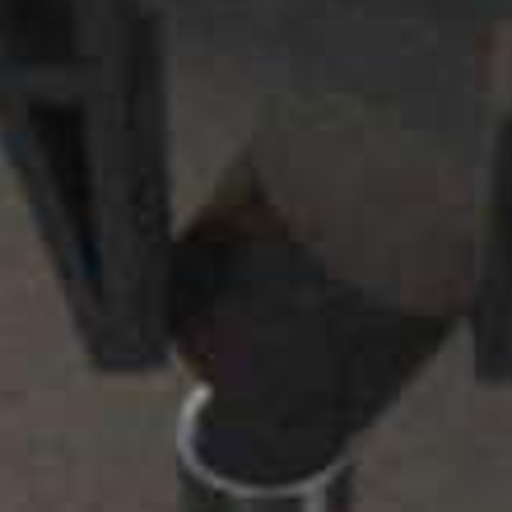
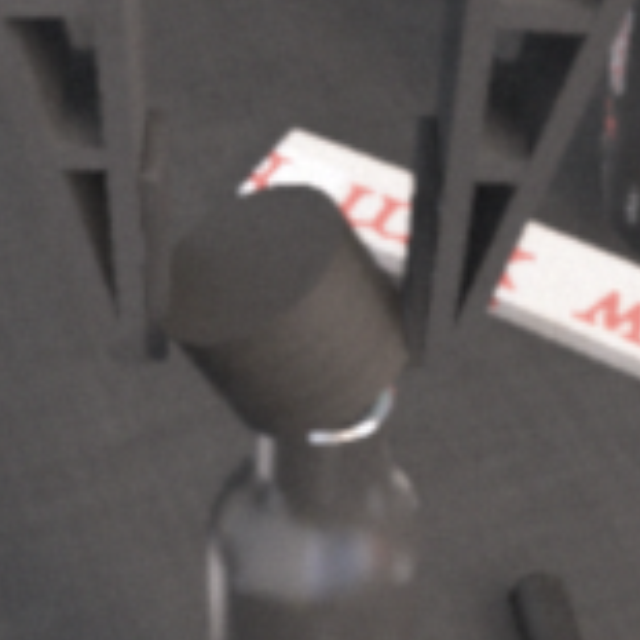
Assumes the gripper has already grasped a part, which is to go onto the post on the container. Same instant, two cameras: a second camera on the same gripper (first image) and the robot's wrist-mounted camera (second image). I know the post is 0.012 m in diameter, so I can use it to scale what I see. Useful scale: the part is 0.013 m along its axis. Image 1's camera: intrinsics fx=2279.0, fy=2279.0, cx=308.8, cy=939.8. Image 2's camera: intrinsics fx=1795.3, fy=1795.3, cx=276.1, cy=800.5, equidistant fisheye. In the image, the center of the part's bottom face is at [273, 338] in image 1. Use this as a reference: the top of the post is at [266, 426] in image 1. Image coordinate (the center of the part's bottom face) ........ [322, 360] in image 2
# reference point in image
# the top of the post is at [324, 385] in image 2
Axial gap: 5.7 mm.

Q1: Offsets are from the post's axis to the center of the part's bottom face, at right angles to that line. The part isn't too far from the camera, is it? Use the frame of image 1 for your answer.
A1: Yes, it is.
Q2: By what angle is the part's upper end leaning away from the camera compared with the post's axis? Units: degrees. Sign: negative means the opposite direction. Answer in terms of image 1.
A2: -2
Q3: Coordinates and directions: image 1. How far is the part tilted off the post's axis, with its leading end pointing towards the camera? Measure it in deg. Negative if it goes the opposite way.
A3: -2
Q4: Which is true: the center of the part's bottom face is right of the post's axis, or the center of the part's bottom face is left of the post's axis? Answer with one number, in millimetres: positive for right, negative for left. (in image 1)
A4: 0.5
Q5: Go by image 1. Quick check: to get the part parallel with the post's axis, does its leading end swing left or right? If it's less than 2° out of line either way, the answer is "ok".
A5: Right
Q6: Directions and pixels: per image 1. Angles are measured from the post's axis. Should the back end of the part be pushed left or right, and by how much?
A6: Left, 29°
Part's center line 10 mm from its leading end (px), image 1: [352, 234]
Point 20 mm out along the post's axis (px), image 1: [266, 180]
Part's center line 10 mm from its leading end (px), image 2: [265, 284]
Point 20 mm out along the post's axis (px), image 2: [334, 218]
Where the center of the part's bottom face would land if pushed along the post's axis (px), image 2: [320, 404]
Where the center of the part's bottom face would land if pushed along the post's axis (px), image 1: [272, 402]
